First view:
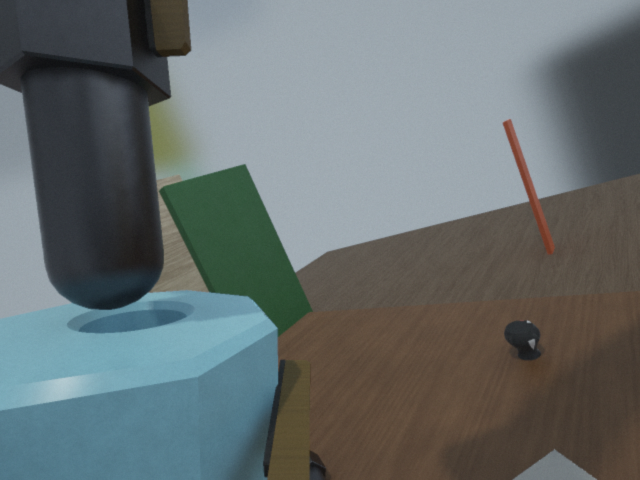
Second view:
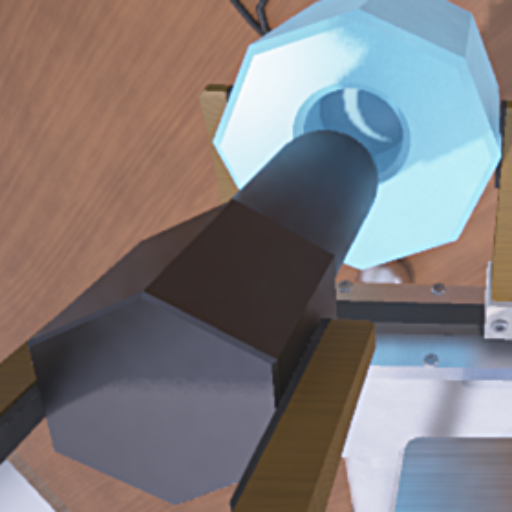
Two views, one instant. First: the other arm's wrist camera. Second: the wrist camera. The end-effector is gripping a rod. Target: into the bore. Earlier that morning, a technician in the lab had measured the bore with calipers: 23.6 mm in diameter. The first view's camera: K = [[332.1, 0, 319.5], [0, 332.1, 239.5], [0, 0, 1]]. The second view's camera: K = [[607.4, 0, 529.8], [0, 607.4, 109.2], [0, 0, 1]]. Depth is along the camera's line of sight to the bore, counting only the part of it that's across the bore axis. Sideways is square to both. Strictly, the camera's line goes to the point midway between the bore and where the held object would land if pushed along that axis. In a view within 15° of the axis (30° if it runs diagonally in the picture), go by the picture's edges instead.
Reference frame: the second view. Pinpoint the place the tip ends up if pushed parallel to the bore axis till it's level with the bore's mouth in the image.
[342, 155]
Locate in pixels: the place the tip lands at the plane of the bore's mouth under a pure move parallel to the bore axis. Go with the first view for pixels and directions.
[115, 320]
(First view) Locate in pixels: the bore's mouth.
[136, 314]
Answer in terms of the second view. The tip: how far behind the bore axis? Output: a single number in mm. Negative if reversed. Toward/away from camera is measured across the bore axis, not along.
+5
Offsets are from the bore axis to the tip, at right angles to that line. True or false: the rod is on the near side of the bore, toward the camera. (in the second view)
False
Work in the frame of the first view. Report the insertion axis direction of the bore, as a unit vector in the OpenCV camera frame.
[0.00, 1.00, 0.06]
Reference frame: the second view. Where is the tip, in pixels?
[339, 161]
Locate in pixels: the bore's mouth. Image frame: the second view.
[352, 138]
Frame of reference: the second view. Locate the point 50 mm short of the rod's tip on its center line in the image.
[243, 293]
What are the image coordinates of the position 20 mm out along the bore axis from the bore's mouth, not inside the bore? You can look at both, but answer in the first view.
[133, 234]
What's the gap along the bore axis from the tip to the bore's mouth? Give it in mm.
3 mm
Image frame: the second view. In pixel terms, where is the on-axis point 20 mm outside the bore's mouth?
[331, 175]
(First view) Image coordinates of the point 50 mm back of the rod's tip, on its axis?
[89, 89]
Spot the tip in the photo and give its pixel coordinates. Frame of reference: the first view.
[115, 307]
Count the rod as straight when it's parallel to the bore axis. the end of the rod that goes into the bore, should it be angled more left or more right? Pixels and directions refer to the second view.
left
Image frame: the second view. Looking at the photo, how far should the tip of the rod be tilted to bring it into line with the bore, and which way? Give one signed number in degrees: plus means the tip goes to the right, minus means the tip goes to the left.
-3.6°
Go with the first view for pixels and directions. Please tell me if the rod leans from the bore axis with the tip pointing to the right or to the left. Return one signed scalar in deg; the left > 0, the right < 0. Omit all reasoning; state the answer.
-3.7
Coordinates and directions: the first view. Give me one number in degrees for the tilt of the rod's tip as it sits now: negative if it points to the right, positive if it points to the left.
-3.7°
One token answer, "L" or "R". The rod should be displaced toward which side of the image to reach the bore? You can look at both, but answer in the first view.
R
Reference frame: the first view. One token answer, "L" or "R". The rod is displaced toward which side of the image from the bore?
L
